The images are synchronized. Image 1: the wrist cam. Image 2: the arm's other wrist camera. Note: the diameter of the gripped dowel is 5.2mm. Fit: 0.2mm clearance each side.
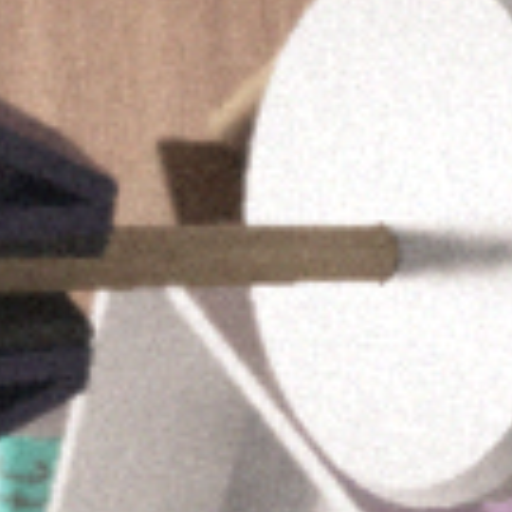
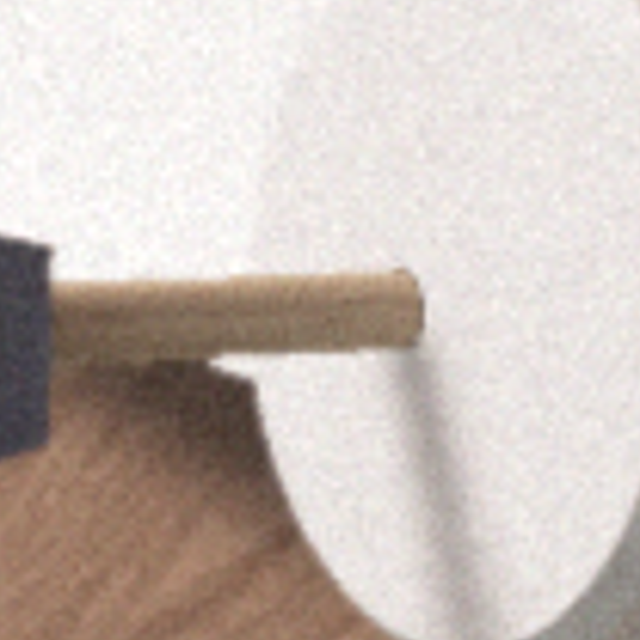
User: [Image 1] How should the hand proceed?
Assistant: It's lined up and straight, so guide it straight in.
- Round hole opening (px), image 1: (380, 253)
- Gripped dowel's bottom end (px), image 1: (379, 252)
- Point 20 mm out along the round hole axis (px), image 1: (171, 257)
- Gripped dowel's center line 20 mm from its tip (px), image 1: (170, 256)
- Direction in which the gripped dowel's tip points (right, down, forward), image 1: [0.93, -0.02, 0.36]
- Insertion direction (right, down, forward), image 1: [0.93, -0.02, 0.36]
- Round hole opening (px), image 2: (400, 309)
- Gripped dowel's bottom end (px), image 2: (398, 310)
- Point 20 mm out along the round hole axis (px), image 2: (123, 319)
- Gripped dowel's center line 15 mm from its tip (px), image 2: (193, 318)
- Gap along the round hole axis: 0.2 mm
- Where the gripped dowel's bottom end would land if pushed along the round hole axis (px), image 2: (401, 310)
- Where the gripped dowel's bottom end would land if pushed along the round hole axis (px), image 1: (380, 252)
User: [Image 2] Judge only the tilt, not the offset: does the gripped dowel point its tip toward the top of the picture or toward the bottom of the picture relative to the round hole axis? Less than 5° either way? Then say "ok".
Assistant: ok
